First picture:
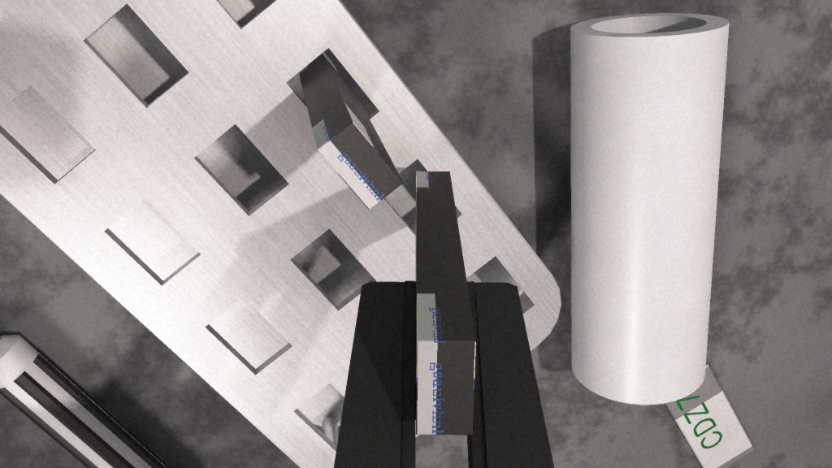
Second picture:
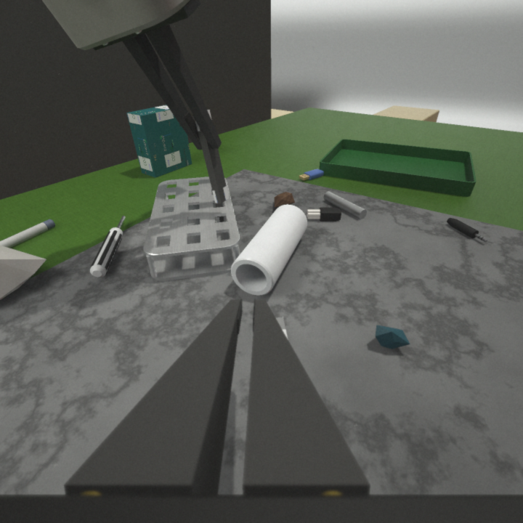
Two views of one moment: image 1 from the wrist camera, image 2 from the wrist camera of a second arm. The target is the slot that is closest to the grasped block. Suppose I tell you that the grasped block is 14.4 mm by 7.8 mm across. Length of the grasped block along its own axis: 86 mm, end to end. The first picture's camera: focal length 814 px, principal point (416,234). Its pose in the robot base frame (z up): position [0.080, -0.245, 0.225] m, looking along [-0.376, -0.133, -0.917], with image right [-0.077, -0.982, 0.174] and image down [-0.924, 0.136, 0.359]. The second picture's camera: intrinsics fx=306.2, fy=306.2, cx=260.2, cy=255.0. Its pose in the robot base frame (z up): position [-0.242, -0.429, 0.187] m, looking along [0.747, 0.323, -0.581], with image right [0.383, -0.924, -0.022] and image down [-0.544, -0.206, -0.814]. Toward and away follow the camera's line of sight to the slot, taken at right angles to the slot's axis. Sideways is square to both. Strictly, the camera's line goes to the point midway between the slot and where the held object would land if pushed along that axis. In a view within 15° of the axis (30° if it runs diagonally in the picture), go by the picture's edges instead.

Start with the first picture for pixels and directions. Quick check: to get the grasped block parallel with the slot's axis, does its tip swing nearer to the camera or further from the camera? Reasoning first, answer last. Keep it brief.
Tip at (432,200)
50 mm back along its center line: (438,284)
If it were straight, that would be at (486,290)
The difference has a component of 27.9 px nearer to the camera
At about 4.98 px/mm, that's 27.9 / 4.98 = 5.6 mm
Its tail end leans asin(5.6 / 50) = 6° that way, so its tip points further from the camera
=> Nearer

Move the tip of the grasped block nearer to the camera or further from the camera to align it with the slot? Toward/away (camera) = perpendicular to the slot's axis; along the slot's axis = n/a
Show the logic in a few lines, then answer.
The first picture: tip at (432,200), slot at (420,202)
The second picture: tip at (222,200), slot at (220,217)
Let g be the gap along the axis, d the offset away from the first picture's camera, and s the offset to the right in the first picture
s ≈ 2.8 mm
In the first picture it looks 1.0 mm out along the axis: 0.37 g + 0.93 d - 0.02 s = 1.0
In the second picture it looks 17.5 mm out along the axis: 0.88 g - 0.47 d - 0.06 s = 17.5
Solving: g = 17.1 mm, d = -5.7 mm
=> Further

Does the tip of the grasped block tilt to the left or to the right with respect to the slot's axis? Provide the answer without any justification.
Right

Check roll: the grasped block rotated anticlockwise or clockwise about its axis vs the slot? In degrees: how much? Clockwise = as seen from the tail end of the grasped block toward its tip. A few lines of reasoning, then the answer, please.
Across its tip, its midline runs from (415,200) to (449,200)
Matched to the slot, that would run from (419,210) to (445,191)
So it's rolled about 38° clockwise
=> 38° clockwise

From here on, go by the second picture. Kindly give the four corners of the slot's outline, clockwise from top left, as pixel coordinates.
(214,214), (226,212), (227,221), (215,222)

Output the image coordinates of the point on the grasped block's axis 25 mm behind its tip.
(216,177)

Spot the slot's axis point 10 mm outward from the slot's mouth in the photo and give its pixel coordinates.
(219,209)

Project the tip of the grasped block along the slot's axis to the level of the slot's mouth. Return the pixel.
(223,215)

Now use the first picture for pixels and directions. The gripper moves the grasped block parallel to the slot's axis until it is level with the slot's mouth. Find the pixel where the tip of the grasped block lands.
(419,179)
